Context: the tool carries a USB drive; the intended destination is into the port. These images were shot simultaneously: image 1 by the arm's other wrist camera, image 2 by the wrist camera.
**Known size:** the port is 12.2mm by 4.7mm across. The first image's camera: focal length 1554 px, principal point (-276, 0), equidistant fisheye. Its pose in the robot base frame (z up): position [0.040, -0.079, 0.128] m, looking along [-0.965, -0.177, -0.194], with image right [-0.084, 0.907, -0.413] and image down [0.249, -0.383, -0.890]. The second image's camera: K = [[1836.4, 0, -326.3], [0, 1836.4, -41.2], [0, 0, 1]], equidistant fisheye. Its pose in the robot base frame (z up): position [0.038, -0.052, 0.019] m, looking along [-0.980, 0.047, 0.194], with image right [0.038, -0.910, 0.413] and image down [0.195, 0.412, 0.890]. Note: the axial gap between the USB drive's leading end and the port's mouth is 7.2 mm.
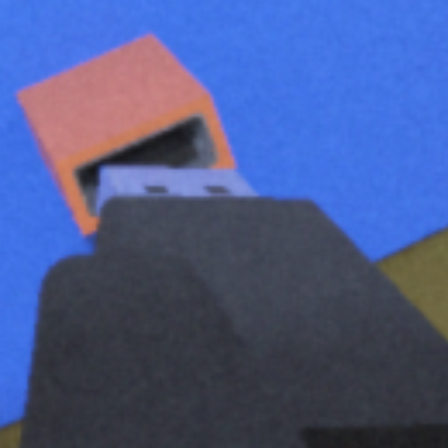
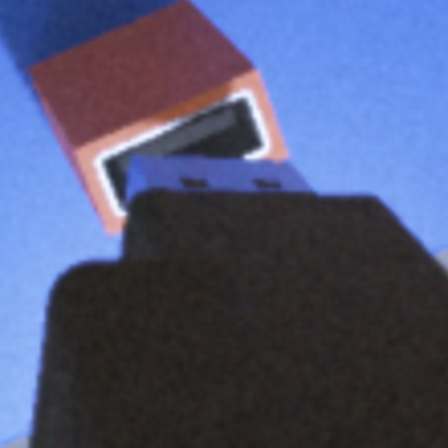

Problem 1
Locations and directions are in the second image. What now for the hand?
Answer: Twist the USB drive 27 degrees counterclockwise, as seen from its tail end. Then guide it straight in.
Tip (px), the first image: (166, 192)
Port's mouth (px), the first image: (146, 165)
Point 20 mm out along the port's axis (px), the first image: (206, 249)
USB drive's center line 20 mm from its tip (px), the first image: (234, 285)
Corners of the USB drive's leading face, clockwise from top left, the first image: (100, 165), (236, 168), (229, 218), (94, 215)
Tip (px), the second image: (207, 186)
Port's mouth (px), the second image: (183, 153)
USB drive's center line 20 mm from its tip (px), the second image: (284, 296)
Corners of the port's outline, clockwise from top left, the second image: (98, 159), (246, 93), (266, 147), (120, 212)
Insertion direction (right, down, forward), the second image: [0.02, -0.22, 0.97]
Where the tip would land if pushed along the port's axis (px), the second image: (183, 154)
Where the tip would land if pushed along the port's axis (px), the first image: (146, 164)
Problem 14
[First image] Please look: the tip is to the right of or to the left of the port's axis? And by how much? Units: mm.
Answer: 0.0 mm
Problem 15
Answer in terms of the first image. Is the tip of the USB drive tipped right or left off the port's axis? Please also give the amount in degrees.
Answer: 1 degree left
